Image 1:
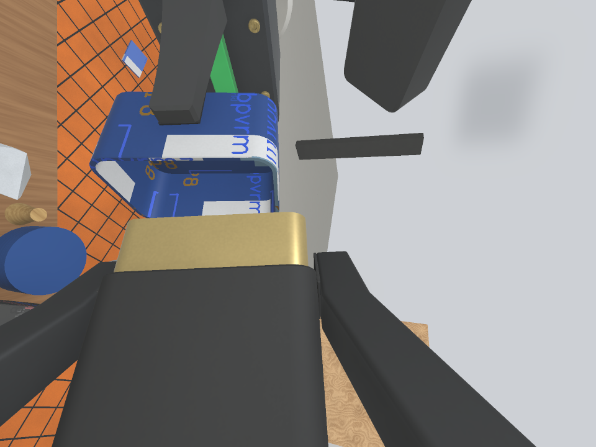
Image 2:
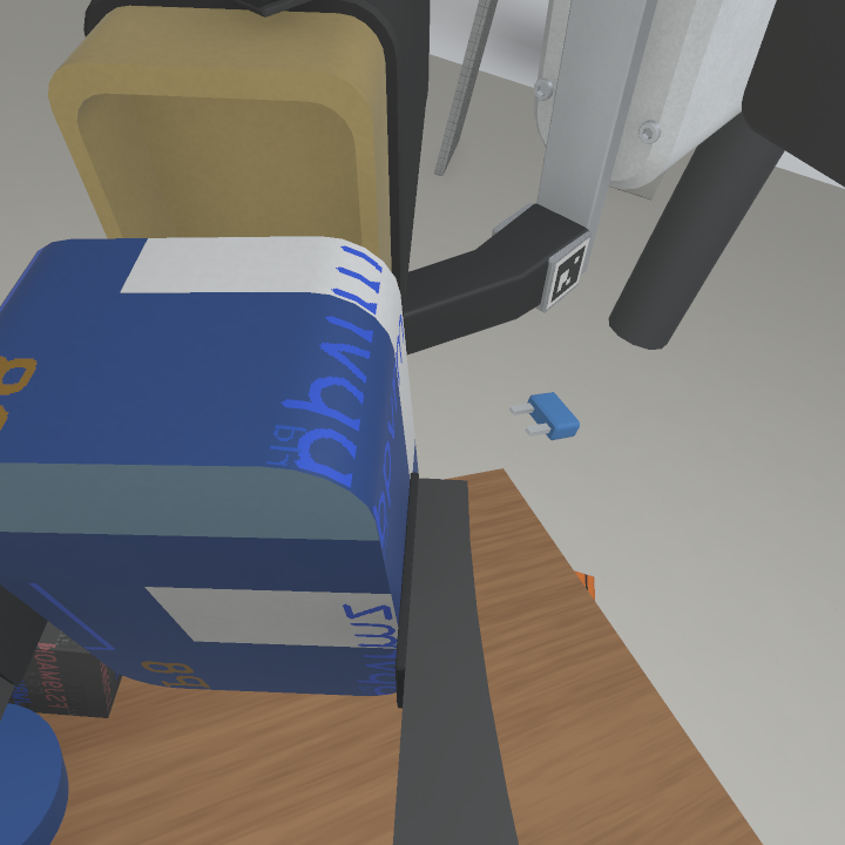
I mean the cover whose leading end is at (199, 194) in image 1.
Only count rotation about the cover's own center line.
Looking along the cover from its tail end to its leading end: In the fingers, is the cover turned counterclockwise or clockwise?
Counterclockwise
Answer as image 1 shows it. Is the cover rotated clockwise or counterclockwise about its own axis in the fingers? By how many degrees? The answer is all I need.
4° clockwise
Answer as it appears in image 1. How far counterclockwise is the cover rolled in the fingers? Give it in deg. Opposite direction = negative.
-4
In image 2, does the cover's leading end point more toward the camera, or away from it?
Away
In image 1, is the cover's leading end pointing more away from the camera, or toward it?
Toward
